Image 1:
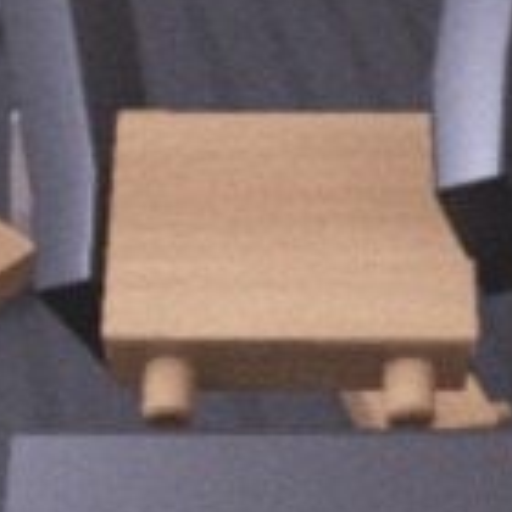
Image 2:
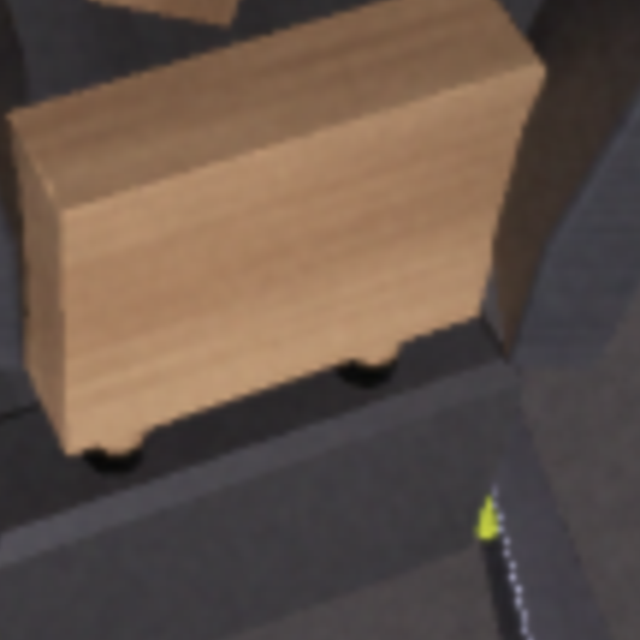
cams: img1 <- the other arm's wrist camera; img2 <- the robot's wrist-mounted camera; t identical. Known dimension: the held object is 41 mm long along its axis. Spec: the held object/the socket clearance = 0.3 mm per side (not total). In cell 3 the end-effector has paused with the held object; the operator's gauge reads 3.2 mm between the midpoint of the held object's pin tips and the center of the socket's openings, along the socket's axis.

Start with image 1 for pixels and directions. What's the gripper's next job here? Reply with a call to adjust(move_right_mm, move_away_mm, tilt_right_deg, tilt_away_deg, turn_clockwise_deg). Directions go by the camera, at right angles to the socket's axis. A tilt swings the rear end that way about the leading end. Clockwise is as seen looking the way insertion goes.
adjust(-0.2, 0.0, 0, 0, 0)
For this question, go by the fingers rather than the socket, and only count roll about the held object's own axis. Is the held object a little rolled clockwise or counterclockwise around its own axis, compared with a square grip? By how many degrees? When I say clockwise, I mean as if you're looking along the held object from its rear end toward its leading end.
Counterclockwise, 22°
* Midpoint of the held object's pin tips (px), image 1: (289, 423)
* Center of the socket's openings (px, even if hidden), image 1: (287, 448)
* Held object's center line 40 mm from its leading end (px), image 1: (290, 146)
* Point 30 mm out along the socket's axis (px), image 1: (287, 231)
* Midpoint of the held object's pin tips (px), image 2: (245, 386)
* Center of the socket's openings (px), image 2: (241, 405)
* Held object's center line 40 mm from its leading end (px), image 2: (279, 92)
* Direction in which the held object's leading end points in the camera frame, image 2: [-0.01, 0.52, 0.86]
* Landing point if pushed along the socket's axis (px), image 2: (243, 404)
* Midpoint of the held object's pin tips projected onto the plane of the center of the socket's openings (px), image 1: (289, 448)
